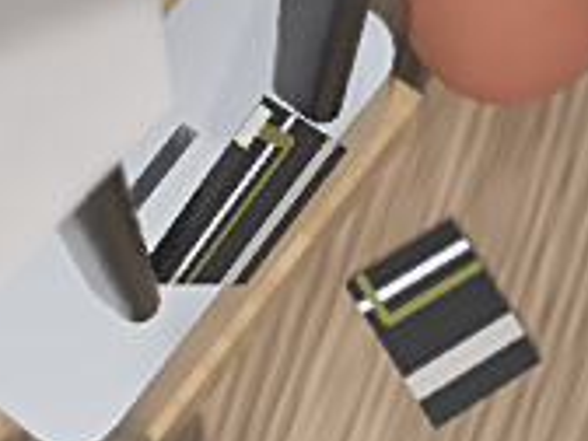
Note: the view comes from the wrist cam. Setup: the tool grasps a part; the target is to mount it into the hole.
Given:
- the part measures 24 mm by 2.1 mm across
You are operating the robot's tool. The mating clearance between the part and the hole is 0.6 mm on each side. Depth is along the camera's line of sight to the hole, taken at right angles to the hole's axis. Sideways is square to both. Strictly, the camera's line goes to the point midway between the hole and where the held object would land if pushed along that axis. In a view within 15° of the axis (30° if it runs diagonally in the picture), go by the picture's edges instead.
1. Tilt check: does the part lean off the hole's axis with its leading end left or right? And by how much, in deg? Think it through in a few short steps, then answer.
Leading end at (291, 213)
30 mm back along its center line: (211, 193)
If it were straight, that would be at (278, 143)
The difference has a component of 80.7 px left
At about 9.27 px/mm, that's 80.7 / 9.27 = 8.7 mm
Its top leans asin(8.7 / 30) = 17° that way, so its leading end points right
So: 17° right

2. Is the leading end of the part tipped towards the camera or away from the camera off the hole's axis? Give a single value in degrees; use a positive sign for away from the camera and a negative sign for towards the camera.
+3

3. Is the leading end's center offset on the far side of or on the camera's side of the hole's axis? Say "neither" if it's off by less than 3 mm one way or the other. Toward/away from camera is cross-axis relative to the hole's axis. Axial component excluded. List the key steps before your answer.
Leading end at (291, 213), hole at (139, 193)
Gap along the axis ≈ 4.9 mm
Pushed straight in, it lands at (292, 222)
Its miss has a component of 94.1 px towards the camera
Scale that way ≈ 6.54 px/mm
Offset = 94.1 / 6.54 = 14.4 mm
So: camera's side
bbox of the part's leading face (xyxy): [235, 140, 349, 285]
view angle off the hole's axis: 20°
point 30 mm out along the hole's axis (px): (86, 124)
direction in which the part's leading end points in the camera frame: [0.36, -0.12, 0.93]
